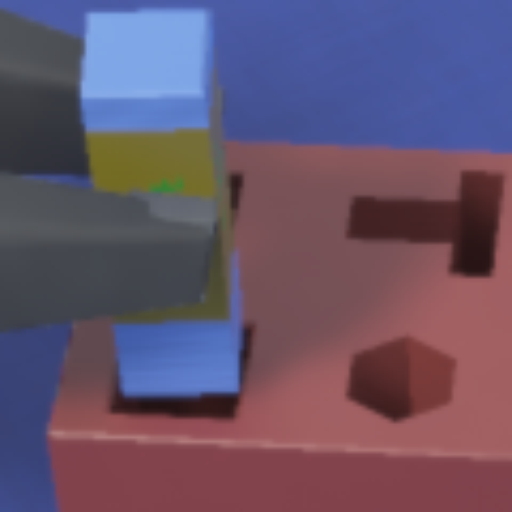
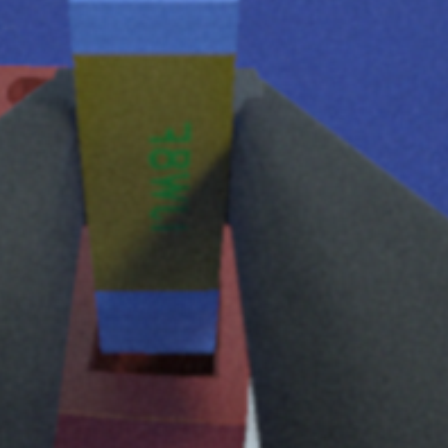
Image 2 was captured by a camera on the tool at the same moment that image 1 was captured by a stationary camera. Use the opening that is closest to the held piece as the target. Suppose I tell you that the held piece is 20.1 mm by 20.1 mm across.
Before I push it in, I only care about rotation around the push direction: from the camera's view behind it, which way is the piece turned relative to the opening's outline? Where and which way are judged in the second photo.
Counterclockwise

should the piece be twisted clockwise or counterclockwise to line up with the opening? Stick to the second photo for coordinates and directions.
clockwise

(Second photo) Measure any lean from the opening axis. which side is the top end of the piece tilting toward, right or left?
right
